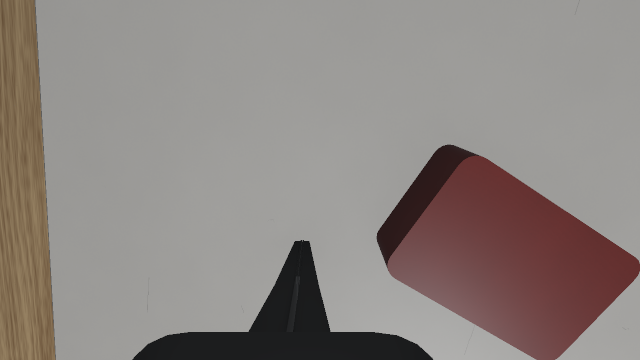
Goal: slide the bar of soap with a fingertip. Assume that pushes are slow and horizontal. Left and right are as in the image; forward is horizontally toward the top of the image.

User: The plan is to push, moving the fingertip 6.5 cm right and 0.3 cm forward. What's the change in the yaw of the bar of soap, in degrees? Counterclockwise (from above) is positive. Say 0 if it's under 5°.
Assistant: 0
